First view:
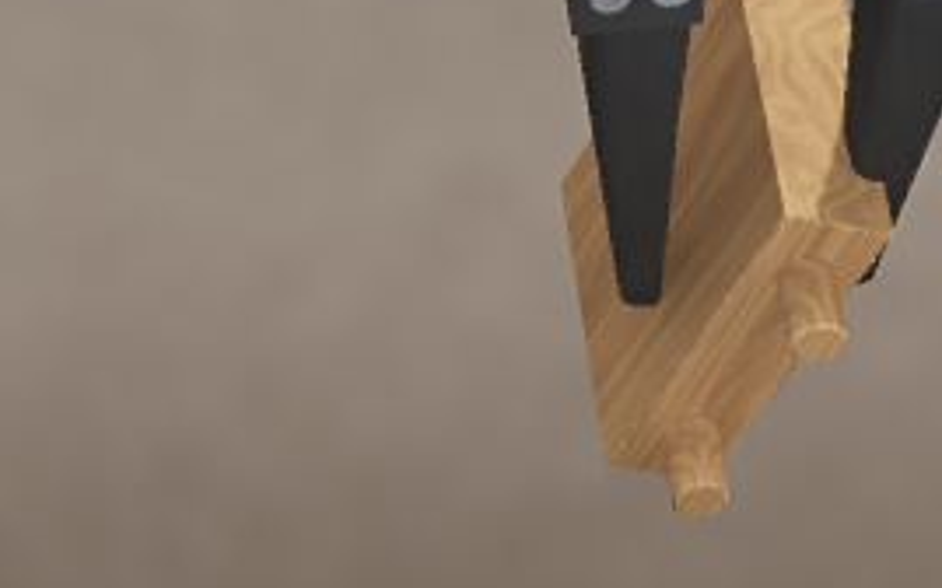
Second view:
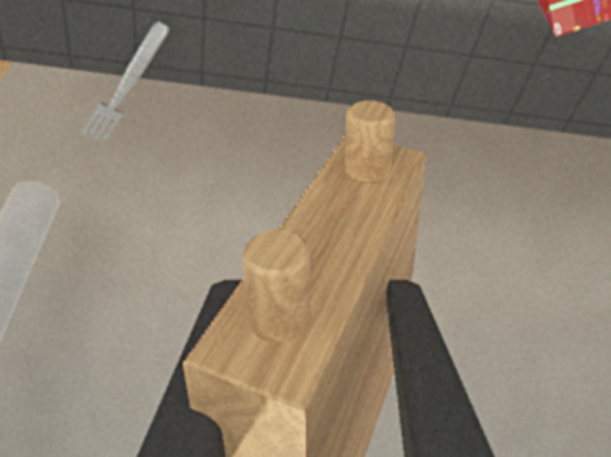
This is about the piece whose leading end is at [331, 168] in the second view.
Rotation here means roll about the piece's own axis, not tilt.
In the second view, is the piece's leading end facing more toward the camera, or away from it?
Toward
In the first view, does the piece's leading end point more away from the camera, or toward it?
Toward
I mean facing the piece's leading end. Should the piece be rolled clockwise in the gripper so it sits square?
No
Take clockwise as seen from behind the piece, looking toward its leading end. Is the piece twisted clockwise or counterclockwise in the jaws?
Counterclockwise
